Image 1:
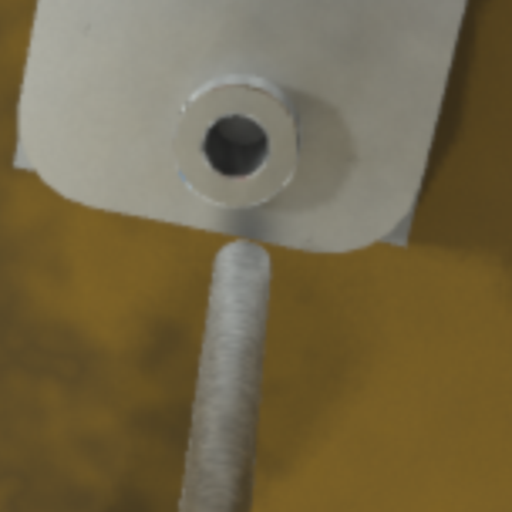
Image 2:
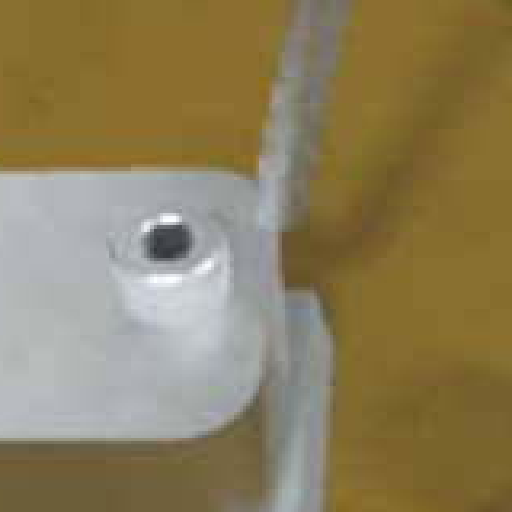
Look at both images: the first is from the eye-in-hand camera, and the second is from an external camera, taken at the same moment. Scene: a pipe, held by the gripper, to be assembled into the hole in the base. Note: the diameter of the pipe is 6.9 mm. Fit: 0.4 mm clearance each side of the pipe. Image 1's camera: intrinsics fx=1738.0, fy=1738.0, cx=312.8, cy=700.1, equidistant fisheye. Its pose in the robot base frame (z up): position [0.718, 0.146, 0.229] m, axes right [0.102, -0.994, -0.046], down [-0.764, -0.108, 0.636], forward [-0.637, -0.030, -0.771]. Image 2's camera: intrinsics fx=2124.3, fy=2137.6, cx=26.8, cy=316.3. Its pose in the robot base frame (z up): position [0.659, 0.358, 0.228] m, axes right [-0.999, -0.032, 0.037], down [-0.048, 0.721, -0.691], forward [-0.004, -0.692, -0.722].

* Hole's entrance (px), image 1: [236, 146]
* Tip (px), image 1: [242, 266]
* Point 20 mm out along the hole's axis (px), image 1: [227, 180]
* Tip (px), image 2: [276, 212]
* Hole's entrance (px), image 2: [167, 239]
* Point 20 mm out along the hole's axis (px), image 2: [150, 121]
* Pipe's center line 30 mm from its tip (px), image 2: [312, 26]
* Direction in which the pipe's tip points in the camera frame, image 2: [-0.06, 0.71, 0.70]
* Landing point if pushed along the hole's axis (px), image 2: [277, 217]
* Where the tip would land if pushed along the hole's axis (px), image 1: [243, 264]
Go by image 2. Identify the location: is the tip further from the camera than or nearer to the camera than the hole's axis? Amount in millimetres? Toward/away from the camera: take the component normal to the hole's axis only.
Further, 1.5 mm
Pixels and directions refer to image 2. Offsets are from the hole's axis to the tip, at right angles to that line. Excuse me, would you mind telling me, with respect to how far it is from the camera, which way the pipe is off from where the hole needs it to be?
Too far from the camera
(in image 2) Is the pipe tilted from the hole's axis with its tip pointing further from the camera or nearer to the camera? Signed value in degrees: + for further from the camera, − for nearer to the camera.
0
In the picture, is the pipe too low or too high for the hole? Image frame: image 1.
It's too low in the picture.
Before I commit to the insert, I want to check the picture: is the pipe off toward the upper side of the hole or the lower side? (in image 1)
It's off toward the lower side in the picture.
